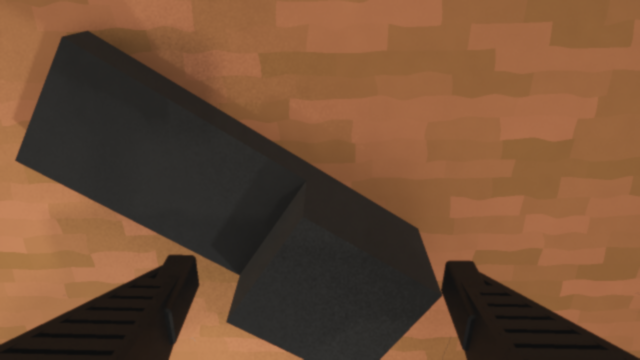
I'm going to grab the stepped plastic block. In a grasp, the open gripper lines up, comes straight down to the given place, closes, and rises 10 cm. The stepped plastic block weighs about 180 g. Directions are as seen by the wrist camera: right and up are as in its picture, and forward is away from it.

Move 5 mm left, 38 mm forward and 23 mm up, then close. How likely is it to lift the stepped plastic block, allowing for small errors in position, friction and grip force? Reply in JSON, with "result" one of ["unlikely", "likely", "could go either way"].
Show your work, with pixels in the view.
Open fingertips: [214, 183] and [398, 186]
Their height above the table: 20 mm
Way in: clear.
The fingers overlap it by 23 mm from their tips.
They meet a corner or a slope.
That's too steep for friction to hold.
Answer: {"result": "unlikely"}

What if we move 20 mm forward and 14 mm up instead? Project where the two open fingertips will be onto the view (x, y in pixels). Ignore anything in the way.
[216, 212] and [424, 217]

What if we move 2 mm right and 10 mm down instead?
[205, 307] and [449, 312]

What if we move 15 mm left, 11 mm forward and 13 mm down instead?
[157, 308] and [381, 313]
